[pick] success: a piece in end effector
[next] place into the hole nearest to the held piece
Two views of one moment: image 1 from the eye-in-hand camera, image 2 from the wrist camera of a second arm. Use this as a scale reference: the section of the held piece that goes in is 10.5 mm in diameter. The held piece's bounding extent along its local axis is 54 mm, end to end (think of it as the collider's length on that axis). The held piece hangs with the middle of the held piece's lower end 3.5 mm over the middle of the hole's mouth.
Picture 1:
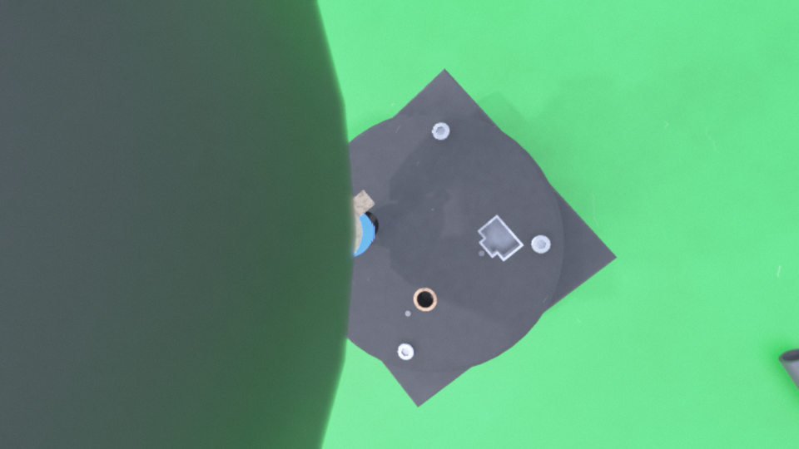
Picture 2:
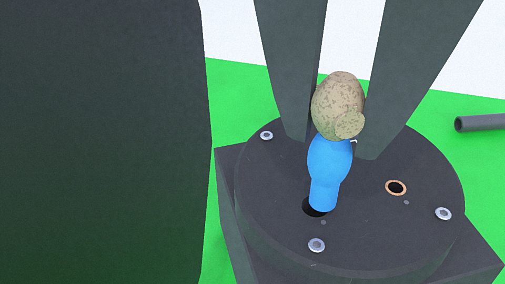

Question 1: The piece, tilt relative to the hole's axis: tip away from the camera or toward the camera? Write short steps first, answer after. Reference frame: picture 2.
Tip at (322, 202)
50 mm back along its center line: (340, 88)
If it were straight, that would be at (339, 98)
The difference has a component of 11.4 px away from the camera
At about 1.89 px/mm, that's 11.4 / 1.89 = 6.0 mm
Its tail end leans asin(6.0 / 50) = 7° that way, so its tip points toward the camera
Answer: Toward
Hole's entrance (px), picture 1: (364, 225)
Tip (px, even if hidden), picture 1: (361, 232)
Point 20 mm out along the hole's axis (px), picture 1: (345, 226)
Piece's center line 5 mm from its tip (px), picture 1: (358, 232)
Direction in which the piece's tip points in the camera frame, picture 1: [0.12, 0.00, 0.99]
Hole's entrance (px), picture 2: (315, 206)
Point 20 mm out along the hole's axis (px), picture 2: (320, 171)
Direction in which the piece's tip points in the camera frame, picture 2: [-0.02, 0.81, 0.59]
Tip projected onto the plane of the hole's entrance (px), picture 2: (321, 208)
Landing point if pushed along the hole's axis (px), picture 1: (364, 232)
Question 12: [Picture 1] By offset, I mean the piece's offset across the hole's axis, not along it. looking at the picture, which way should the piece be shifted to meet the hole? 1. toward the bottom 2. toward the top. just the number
2
